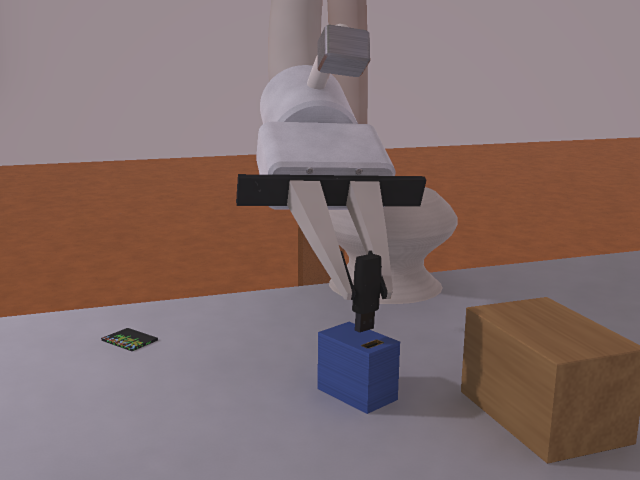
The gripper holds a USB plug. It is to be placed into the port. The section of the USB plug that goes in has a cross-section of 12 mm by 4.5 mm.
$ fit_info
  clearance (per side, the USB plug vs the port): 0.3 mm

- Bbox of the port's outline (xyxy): [361, 340, 383, 348]
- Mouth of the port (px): (372, 344)

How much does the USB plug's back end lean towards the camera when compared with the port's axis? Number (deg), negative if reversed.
-2
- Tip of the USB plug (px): (364, 329)
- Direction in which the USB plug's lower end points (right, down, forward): [-0.04, 0.97, 0.24]

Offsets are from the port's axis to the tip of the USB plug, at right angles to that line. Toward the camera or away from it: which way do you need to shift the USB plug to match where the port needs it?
Toward
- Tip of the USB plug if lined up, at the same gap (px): (372, 333)
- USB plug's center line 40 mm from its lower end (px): (368, 264)
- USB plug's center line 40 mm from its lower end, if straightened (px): (366, 264)
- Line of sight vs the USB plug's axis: 70°

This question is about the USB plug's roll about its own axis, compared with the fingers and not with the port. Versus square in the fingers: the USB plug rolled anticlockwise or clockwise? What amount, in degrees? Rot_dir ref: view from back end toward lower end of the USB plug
Anticlockwise, 30°
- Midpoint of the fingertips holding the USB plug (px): (369, 296)

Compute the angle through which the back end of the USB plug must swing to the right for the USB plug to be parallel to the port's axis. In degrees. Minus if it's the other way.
-2

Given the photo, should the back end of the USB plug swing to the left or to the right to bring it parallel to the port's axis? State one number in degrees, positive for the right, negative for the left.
-2

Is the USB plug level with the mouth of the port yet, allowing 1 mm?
No
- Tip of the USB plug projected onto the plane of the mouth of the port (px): (363, 339)
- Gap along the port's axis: 6.5 mm
